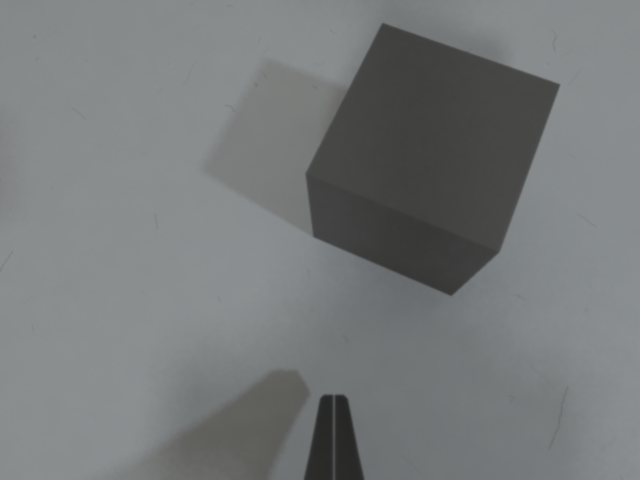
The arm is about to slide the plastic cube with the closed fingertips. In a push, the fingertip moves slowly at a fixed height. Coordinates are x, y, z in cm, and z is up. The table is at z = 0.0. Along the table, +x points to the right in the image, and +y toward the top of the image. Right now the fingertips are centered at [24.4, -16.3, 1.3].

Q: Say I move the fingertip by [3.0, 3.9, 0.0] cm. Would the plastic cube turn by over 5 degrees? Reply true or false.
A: true

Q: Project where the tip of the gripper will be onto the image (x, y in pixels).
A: [453, 236]

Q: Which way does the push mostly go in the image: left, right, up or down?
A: up

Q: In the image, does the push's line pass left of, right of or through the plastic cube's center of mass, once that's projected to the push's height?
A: Right of it

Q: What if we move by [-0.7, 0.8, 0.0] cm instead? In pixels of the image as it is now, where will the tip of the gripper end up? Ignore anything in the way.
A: [304, 364]
